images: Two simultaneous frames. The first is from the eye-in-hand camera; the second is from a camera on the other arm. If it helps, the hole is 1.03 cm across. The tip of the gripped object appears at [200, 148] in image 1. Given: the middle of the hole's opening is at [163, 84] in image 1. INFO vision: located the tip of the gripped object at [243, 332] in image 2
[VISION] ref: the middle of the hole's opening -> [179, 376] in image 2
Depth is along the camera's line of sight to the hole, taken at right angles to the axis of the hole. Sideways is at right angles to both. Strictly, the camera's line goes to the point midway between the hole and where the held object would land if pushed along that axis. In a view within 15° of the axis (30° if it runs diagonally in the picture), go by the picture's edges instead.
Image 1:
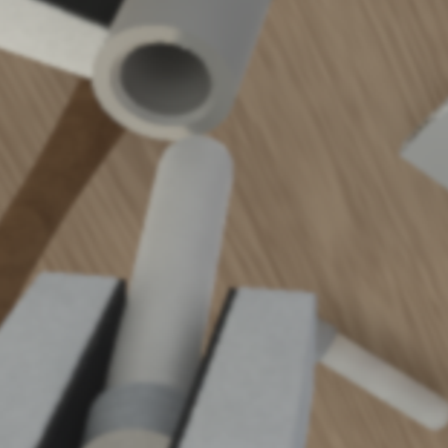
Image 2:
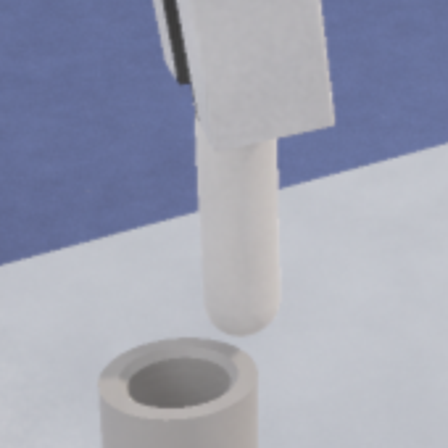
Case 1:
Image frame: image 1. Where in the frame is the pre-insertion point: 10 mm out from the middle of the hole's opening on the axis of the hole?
[138, 140]
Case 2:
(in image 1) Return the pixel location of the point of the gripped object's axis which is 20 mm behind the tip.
[174, 275]
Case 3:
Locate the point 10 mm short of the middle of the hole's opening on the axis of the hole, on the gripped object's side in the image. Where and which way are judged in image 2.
[176, 290]
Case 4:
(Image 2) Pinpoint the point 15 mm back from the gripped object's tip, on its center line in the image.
[238, 200]
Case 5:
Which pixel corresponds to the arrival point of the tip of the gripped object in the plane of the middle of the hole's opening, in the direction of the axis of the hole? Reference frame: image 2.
[243, 345]
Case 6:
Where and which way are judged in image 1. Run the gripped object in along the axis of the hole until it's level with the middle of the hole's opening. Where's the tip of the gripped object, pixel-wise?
[203, 140]
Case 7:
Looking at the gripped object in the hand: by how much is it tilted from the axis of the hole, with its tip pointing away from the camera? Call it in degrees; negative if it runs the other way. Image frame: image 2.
-6
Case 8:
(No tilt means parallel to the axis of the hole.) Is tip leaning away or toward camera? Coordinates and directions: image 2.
toward
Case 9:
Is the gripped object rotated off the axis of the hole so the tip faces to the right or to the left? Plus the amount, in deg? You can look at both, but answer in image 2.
1° right
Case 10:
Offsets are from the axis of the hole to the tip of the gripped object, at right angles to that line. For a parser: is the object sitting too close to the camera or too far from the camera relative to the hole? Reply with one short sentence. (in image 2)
It is too far from the camera.
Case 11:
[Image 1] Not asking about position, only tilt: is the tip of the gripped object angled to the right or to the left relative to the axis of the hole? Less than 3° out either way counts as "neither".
left
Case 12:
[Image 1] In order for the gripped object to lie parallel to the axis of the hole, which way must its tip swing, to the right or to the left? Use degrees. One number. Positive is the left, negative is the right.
-6
